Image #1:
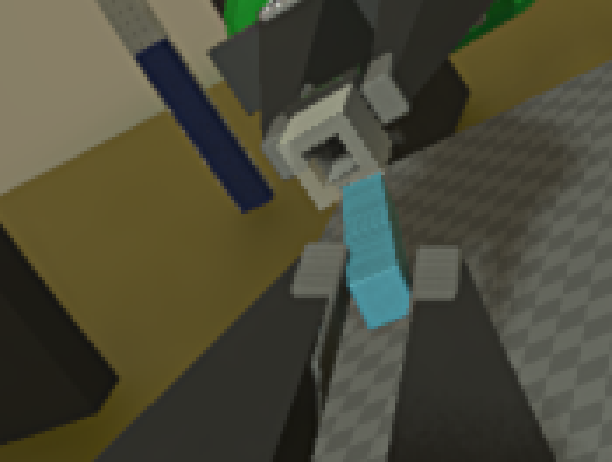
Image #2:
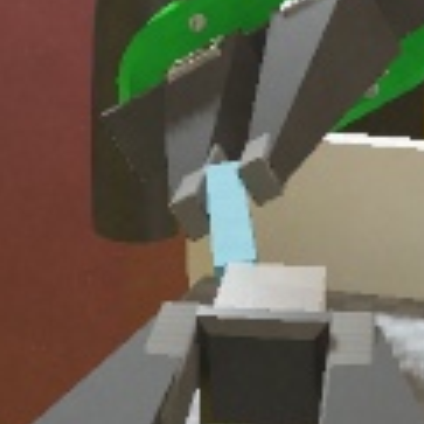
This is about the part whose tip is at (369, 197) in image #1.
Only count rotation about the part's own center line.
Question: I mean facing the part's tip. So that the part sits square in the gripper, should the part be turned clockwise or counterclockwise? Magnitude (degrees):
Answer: Counterclockwise, 22°
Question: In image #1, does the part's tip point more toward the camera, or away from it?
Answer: Away
